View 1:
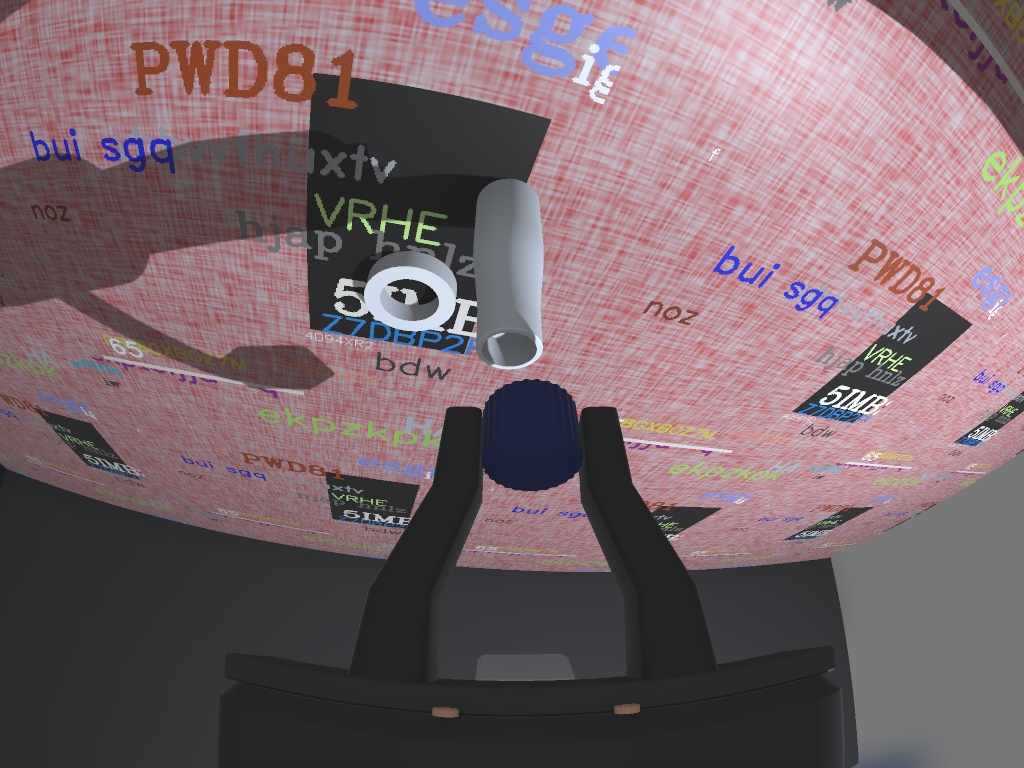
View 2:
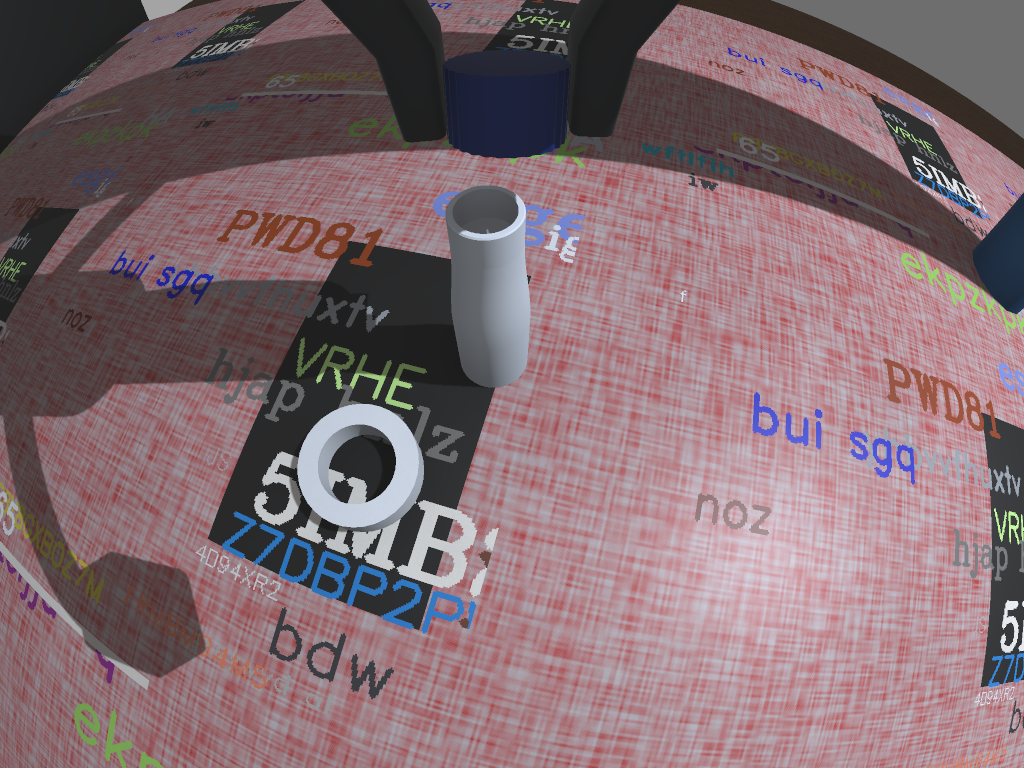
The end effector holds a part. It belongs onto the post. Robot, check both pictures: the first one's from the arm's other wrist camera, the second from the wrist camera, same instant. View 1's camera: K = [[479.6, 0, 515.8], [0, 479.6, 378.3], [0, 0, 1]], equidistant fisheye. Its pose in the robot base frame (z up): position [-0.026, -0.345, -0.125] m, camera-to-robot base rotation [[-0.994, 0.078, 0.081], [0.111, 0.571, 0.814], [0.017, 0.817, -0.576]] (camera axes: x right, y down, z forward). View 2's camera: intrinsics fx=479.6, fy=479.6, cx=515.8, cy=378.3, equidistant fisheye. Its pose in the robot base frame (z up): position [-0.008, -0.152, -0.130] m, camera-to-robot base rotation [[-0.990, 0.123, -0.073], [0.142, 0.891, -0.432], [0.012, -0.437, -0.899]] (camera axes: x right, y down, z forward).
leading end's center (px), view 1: (529, 413)
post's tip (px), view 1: (509, 350)
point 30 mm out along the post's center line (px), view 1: (510, 442)
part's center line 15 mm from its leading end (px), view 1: (532, 458)
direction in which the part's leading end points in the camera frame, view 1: [-0.02, -0.66, 0.75]
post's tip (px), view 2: (485, 210)
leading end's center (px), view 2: (506, 135)
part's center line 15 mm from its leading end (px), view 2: (506, 67)
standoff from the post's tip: 21.9 mm
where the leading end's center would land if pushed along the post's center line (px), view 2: (507, 208)
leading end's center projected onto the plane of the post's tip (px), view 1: (527, 348)

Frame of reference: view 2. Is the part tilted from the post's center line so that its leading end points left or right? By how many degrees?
0°

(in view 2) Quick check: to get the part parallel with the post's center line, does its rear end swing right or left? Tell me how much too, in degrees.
0°

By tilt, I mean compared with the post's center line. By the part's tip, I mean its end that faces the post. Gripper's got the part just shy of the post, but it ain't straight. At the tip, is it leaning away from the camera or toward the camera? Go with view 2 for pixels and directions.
Toward

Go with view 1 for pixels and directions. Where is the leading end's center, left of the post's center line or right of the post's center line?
right

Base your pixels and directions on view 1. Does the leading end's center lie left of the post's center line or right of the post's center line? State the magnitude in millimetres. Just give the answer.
right, 5.2 mm
